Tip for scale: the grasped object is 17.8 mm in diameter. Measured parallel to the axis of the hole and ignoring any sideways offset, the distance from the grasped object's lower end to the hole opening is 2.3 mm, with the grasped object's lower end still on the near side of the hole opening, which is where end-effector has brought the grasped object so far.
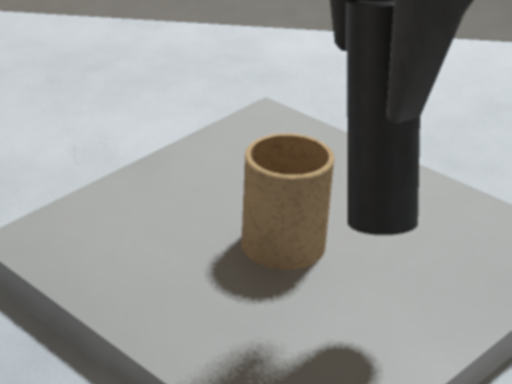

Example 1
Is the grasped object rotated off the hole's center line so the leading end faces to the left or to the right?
right
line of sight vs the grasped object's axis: 68.8°
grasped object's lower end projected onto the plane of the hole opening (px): (381, 230)
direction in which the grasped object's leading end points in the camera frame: [0.09, 0.94, 0.34]
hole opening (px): (289, 154)
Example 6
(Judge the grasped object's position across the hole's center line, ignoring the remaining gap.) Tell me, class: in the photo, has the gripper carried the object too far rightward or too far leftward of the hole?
It has carried it too far rightward.
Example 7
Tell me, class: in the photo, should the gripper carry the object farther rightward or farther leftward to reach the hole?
It should carry it farther leftward.
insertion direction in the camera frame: [0.05, 0.83, 0.56]
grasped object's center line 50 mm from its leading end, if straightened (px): (406, 45)
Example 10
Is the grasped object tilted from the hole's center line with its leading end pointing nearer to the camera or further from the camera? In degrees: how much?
nearer, 12.9°
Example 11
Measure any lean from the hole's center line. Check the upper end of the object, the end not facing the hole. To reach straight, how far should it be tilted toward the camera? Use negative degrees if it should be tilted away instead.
12.9°
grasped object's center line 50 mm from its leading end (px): (384, 30)
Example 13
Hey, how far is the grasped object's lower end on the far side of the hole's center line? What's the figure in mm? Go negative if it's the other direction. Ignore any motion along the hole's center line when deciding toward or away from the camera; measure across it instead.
-34.3
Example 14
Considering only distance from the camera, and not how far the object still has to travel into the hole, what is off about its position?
It is too close to the camera
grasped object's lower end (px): (382, 222)
